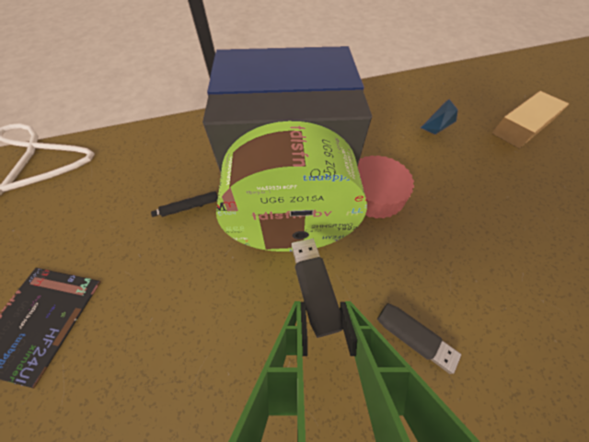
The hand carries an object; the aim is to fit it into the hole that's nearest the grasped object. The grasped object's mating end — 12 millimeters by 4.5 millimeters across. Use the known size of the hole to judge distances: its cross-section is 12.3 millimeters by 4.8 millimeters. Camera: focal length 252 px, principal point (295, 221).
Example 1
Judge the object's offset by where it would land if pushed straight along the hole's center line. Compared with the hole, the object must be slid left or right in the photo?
Right
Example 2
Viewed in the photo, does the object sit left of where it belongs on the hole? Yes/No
Yes
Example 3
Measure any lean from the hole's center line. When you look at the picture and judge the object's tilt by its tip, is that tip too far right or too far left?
The tip is too far left.
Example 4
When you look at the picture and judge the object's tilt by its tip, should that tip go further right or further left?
The tip should go further right.
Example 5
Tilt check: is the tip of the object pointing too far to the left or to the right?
left
